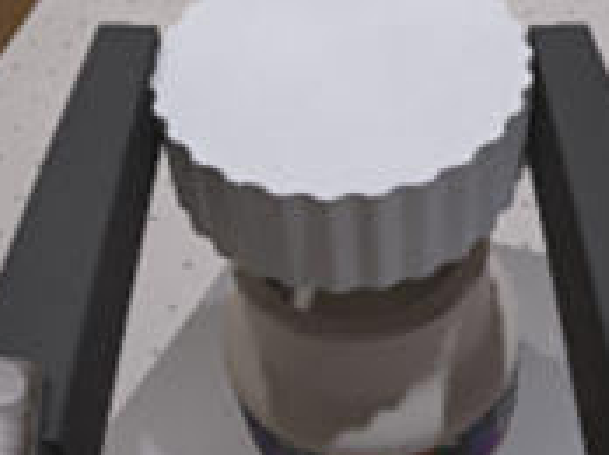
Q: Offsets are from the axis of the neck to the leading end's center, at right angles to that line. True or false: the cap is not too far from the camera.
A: True
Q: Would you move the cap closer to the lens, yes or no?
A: No
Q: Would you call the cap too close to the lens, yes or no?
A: Yes
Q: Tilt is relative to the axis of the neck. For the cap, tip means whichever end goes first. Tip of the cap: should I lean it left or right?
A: Right.
